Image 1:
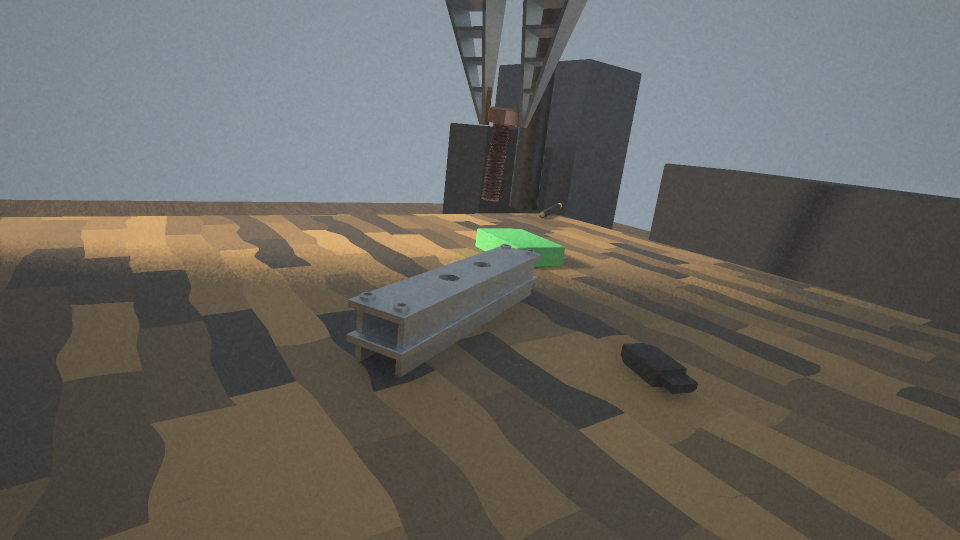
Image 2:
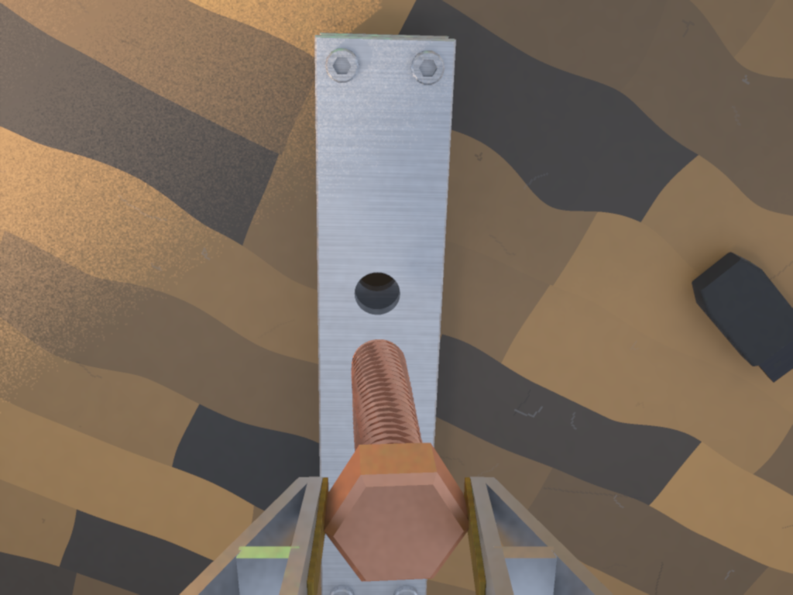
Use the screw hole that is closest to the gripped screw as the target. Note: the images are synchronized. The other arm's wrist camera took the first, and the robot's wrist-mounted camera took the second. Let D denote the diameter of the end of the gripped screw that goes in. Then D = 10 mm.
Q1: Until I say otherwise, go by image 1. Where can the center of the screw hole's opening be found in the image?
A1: [481, 264]
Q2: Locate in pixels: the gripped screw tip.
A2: [489, 199]
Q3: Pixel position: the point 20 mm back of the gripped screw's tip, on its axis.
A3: [496, 162]
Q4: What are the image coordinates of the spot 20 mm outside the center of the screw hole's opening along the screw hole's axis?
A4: [486, 229]
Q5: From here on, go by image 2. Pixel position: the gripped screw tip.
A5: [378, 363]
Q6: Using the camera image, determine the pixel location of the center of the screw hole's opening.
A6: [377, 293]
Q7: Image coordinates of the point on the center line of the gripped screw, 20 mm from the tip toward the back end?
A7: [385, 419]
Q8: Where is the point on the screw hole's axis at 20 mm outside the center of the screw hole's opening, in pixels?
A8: [378, 329]
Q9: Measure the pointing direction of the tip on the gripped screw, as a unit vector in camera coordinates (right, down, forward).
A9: [-0.08, -0.35, 0.93]
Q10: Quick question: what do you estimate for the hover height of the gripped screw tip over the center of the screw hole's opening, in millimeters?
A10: 36
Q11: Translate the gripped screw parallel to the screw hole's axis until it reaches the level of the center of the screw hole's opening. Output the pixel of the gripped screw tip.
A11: [377, 290]
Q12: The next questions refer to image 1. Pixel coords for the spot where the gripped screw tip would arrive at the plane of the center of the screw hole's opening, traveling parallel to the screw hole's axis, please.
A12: [482, 264]
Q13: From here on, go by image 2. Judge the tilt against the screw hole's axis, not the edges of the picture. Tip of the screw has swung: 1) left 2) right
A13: 1
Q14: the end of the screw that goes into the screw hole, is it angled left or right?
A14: left
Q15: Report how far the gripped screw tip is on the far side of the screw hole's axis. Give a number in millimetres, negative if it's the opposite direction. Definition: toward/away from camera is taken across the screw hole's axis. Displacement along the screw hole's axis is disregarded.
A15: -1
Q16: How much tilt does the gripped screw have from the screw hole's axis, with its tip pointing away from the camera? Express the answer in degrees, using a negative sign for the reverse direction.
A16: 1
